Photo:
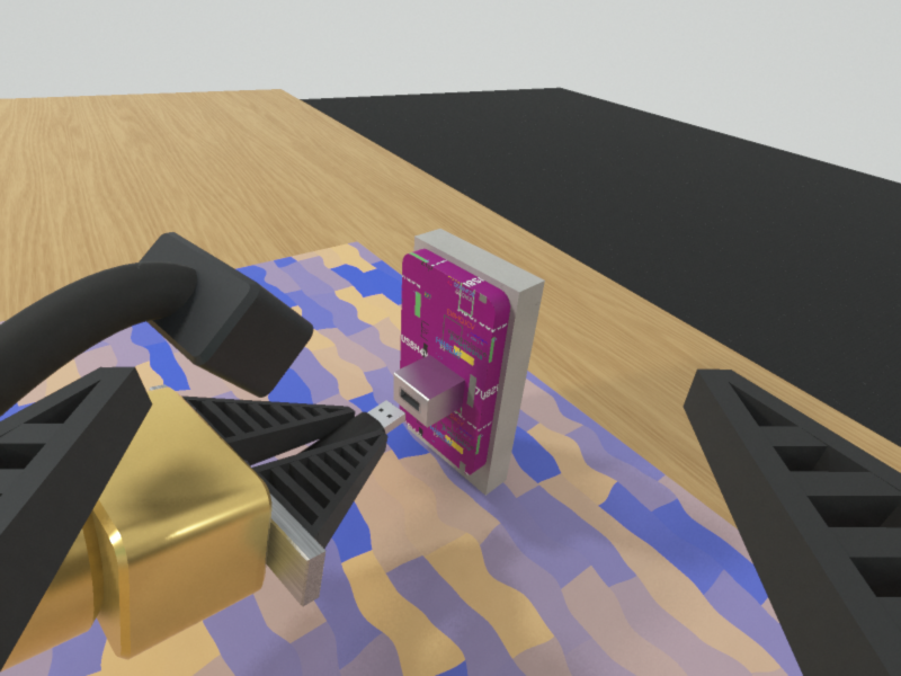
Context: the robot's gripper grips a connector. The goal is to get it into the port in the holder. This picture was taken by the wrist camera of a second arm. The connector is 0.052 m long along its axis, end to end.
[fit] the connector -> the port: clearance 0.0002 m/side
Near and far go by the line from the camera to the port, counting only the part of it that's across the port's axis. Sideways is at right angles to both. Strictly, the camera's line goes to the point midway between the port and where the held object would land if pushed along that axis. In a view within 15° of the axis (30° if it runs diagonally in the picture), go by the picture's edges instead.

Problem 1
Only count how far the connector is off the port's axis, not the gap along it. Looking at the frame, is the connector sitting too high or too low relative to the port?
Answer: Too low
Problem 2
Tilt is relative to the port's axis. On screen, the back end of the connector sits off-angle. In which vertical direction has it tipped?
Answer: Down
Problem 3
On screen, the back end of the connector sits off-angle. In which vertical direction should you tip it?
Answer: Up
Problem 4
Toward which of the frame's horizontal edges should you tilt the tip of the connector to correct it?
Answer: Toward the bottom edge
